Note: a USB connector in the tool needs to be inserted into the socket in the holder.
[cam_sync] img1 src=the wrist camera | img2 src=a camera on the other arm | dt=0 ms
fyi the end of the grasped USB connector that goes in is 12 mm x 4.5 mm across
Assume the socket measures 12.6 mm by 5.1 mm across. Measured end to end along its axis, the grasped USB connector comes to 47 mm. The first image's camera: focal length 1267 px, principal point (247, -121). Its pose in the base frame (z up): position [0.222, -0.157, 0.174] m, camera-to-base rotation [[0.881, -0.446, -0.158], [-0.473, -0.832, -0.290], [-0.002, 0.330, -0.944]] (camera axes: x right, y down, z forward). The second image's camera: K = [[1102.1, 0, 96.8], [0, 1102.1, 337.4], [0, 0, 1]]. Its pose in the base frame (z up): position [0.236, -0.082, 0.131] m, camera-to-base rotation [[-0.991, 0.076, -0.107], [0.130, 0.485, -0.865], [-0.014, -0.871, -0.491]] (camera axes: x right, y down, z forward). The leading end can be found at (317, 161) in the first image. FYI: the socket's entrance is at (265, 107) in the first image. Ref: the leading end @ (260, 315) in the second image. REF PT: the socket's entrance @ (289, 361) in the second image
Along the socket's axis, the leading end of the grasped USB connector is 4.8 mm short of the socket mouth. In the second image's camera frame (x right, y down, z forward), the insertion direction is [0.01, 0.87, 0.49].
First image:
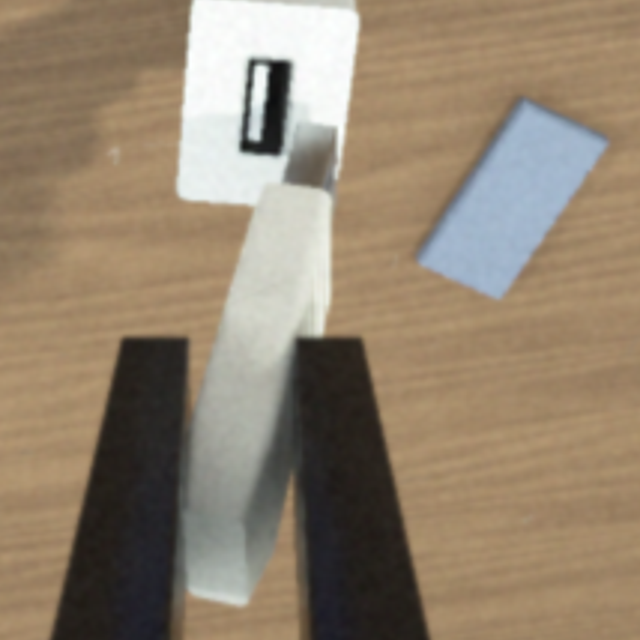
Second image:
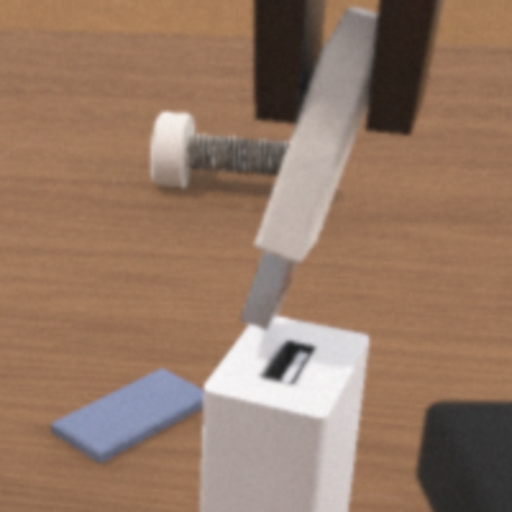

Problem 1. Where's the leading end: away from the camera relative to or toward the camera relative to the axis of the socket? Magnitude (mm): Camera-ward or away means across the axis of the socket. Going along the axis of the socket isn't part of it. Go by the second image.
5 mm away

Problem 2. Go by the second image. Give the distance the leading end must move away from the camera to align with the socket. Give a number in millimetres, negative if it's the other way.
-5

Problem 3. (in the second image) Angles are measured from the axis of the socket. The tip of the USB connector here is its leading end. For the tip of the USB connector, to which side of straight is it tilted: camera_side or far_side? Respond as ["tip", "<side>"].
["tip", "camera_side"]

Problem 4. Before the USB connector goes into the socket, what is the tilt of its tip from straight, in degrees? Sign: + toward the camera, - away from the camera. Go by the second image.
+9°

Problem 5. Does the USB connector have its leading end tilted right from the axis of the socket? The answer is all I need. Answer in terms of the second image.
No

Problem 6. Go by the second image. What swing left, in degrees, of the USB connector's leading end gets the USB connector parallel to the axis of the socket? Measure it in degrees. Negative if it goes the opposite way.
-15

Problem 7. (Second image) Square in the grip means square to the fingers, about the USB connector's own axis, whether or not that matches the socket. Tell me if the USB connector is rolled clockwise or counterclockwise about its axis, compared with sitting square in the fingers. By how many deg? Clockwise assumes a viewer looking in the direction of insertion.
1° counterclockwise

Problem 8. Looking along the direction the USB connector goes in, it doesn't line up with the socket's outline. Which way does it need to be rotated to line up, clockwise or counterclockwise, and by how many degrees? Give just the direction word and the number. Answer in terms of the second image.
clockwise 5

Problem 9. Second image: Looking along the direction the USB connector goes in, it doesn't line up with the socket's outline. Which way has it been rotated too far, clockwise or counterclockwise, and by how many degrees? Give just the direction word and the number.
counterclockwise 5
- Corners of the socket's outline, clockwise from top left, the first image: (248, 56), (293, 60), (282, 156), (238, 153)
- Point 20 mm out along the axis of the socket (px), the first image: (267, 207)
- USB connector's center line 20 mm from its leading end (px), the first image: (281, 300)
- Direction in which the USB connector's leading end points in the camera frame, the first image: [0.22, -0.50, 0.83]
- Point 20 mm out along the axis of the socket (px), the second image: (299, 241)
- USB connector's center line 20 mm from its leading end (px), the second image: (303, 195)
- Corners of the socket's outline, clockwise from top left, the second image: (286, 339), (317, 346), (293, 385), (260, 377)
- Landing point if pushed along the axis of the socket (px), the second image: (258, 342)
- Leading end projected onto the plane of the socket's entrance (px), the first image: (315, 139)

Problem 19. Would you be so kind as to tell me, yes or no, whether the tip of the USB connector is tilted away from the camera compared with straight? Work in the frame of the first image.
No

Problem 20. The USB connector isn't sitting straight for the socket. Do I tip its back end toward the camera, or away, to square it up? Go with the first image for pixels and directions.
Toward
